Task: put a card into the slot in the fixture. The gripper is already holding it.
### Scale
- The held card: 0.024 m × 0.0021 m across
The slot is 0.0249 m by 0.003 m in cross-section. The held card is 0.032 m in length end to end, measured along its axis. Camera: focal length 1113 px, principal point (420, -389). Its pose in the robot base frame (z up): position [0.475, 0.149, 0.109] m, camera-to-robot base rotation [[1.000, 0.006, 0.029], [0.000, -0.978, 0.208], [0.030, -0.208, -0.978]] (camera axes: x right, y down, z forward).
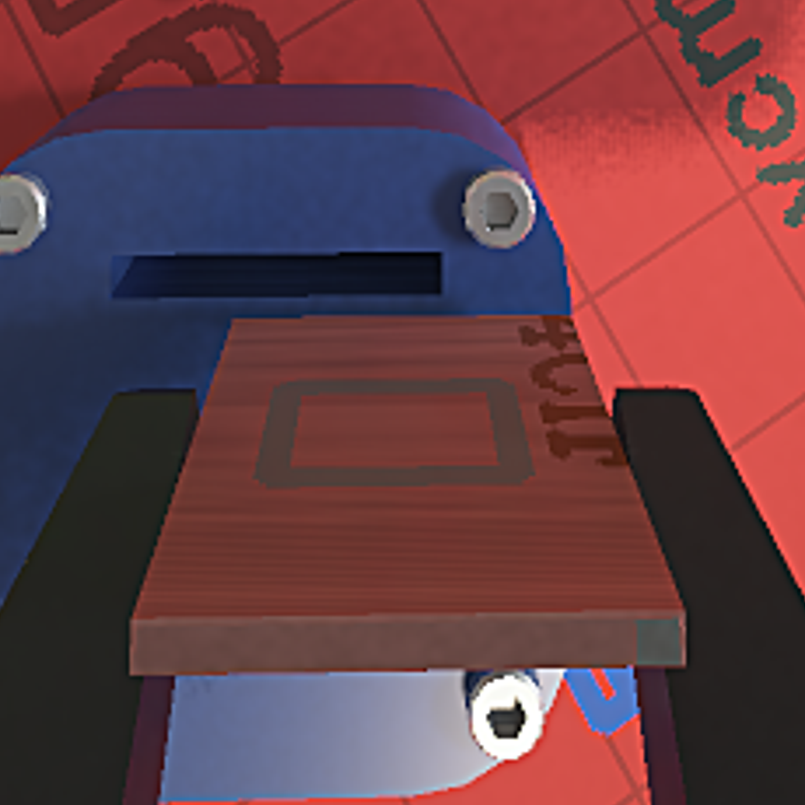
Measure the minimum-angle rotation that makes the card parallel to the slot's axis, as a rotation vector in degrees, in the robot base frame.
[0, 0, 0]
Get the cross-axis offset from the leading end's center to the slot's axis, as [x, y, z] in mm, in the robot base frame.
[-9.4, 2.3, 0.0]
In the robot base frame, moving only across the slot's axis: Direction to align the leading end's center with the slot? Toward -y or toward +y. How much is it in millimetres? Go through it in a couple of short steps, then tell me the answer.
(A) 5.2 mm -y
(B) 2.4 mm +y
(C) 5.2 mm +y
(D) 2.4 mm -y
Move to the right ≈ -9.5 mm, along [1.00, -0.10, 0.00]
Move away from the viewer ≈ -1.4 mm, along [-0.10, -1.00, 0.00]
y: -9.5 × -0.1 + -1.4 × -1.0 = 2.4 mm
Answer: B
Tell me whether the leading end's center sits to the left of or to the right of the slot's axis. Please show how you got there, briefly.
Leading end at (402, 331), slot at (277, 275)
Gap along the axis ≈ 4.2 mm
Pushed straight in, it lands at (402, 308)
Its miss has a component of 127.5 px to the right
Scale that way ≈ 13.35 px/mm
Offset = 127.5 / 13.35 = 9.6 mm
Answer: Right
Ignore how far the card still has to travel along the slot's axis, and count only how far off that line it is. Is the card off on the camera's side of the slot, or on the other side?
the other side
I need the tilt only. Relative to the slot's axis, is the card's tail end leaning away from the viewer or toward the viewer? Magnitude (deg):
0 deg
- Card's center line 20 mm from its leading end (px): (406, 489)
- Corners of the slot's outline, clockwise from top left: (111, 255), (442, 251), (442, 295), (109, 298)
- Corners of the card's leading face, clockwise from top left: (234, 317), (570, 313), (571, 346), (233, 350)
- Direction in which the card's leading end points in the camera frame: [-0.02, 0.21, 0.98]
